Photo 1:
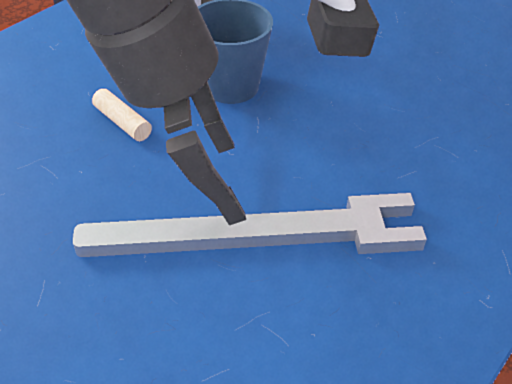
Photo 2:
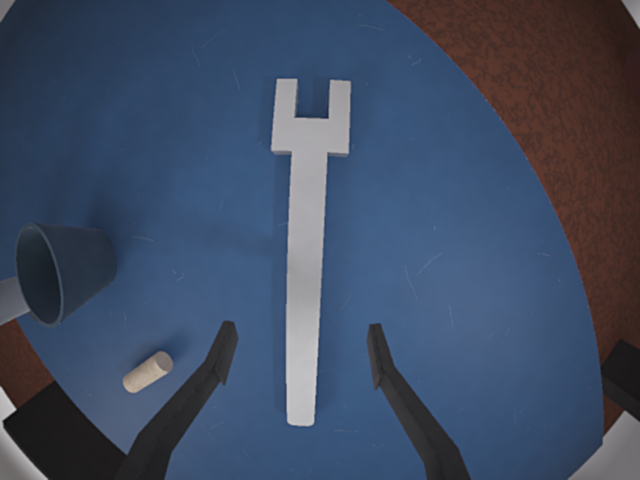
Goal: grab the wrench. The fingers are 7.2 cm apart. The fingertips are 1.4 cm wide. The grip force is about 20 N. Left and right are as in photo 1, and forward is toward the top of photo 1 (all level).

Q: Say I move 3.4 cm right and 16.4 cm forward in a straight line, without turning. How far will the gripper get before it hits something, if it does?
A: About 13.7 cm
